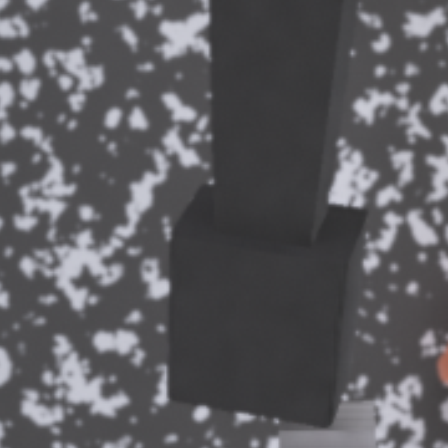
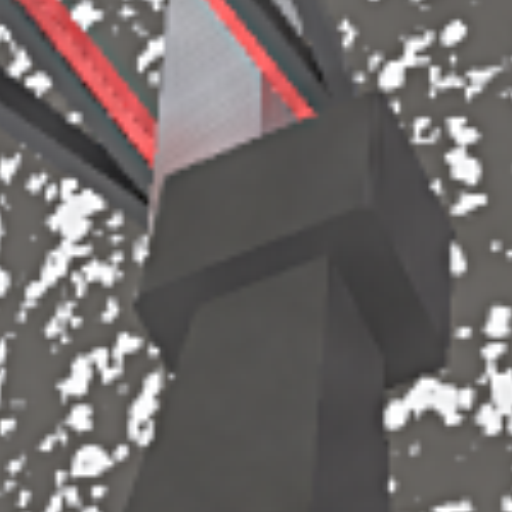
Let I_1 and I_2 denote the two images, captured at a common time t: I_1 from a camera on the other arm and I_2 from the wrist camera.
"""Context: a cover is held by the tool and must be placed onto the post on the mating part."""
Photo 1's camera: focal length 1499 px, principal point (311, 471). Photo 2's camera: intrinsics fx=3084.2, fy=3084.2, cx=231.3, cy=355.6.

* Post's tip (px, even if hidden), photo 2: (227, 234)
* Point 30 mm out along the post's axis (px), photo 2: (221, 450)

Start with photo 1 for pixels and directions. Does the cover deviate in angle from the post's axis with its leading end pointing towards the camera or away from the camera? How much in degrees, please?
Away, 0.4 degrees

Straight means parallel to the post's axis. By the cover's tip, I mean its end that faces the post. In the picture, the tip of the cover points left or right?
left
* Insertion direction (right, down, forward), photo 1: [0.01, 0.82, 0.57]
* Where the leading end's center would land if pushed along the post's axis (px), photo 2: (308, 187)
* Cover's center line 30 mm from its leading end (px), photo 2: (274, 447)
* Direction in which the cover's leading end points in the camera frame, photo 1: [-0.08, 0.82, 0.57]
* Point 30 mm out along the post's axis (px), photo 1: (323, 111)
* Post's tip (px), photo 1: (326, 415)

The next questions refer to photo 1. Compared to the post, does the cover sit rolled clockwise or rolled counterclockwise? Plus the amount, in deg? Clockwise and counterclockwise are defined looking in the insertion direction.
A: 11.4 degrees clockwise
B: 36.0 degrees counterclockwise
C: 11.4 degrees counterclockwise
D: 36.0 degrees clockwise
A

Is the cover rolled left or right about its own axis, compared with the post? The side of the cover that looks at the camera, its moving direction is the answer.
Left
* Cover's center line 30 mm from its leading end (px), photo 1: (281, 73)
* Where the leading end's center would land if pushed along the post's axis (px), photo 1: (262, 413)

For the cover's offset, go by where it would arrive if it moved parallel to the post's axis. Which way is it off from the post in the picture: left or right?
Left

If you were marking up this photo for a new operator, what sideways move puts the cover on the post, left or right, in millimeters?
Right, 6.1 mm
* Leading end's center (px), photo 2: (308, 207)
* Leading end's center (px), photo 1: (261, 384)
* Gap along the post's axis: 3.2 mm
